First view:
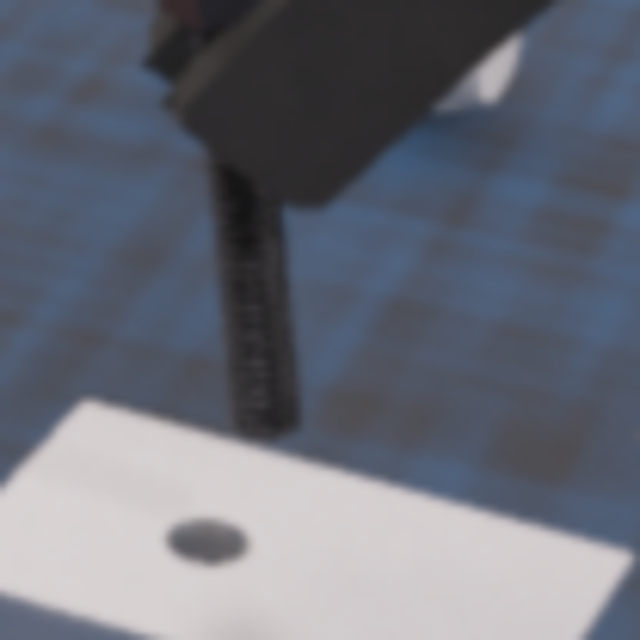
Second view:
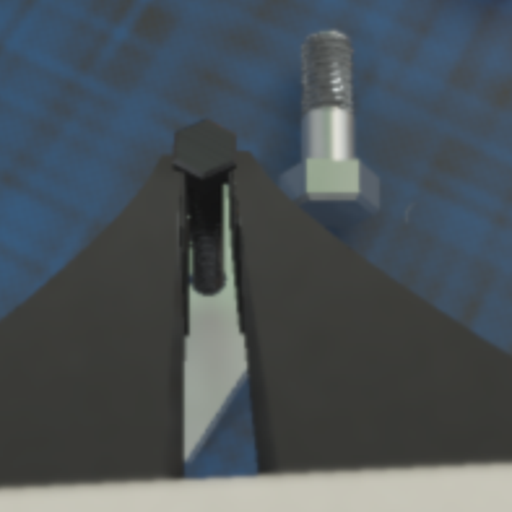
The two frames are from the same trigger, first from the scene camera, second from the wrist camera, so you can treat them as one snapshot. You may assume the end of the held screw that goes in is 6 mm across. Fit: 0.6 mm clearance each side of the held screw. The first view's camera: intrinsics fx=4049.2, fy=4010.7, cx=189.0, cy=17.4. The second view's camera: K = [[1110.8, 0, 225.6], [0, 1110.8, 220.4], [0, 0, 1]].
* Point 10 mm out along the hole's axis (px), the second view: (207, 261)
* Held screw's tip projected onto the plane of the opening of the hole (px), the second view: (209, 299)
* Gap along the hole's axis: 10.9 mm
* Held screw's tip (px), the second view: (208, 281)
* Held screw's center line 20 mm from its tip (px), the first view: (247, 214)
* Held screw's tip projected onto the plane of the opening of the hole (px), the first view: (257, 538)
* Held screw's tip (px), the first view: (267, 426)
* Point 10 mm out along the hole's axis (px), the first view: (216, 438)

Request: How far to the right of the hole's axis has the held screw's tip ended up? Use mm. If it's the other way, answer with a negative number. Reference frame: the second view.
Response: 0.0
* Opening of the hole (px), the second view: (208, 278)
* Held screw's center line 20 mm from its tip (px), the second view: (207, 227)

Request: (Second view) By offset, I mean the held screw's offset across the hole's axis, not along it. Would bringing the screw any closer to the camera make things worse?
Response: Yes

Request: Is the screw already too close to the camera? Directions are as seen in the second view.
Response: Yes
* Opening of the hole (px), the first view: (207, 541)

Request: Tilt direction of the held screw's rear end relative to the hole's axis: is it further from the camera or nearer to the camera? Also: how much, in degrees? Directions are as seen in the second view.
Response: 9 degrees further

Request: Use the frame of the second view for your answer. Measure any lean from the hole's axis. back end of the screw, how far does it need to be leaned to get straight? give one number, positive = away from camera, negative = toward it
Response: -9°
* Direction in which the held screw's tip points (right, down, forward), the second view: [0.00, 0.50, 0.87]
